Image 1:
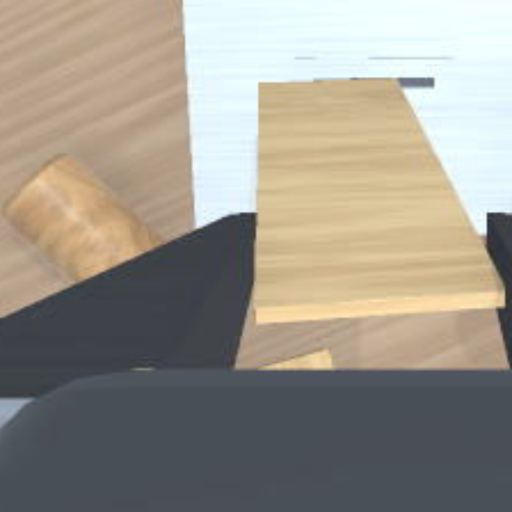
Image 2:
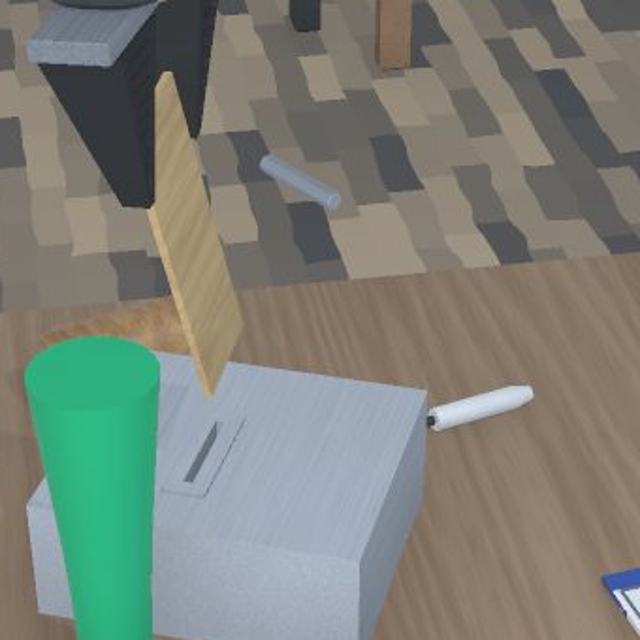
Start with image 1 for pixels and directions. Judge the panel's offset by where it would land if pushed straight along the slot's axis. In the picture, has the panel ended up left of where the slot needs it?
Yes

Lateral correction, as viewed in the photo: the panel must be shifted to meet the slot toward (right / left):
Right

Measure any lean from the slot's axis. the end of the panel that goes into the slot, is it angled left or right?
left

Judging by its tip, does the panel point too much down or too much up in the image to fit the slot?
up

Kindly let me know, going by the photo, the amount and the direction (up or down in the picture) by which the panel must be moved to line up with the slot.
Down, 4 mm

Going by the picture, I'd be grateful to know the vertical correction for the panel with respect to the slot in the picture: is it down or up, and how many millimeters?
Down, 4 mm
